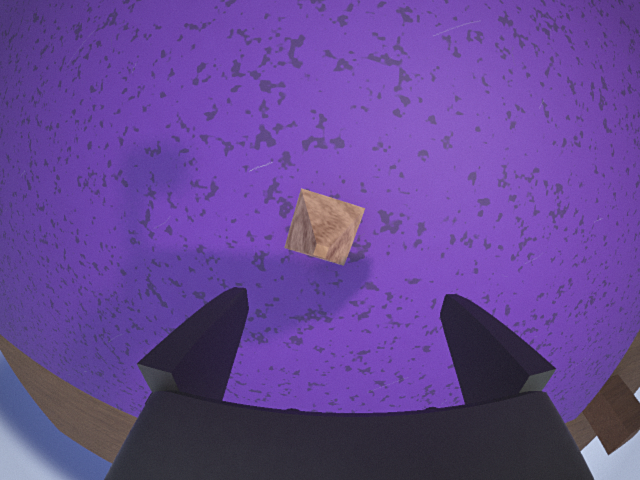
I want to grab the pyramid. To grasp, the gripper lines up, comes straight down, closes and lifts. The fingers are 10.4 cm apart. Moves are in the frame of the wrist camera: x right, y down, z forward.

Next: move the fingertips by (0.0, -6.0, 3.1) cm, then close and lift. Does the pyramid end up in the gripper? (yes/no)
no

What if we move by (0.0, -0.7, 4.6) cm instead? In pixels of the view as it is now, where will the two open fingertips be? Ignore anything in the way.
(264, 274) and (415, 279)

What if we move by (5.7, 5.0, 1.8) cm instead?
(351, 369) and (495, 360)

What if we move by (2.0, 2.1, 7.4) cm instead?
(297, 304) and (424, 307)

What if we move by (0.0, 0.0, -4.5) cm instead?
(218, 322) and (487, 328)
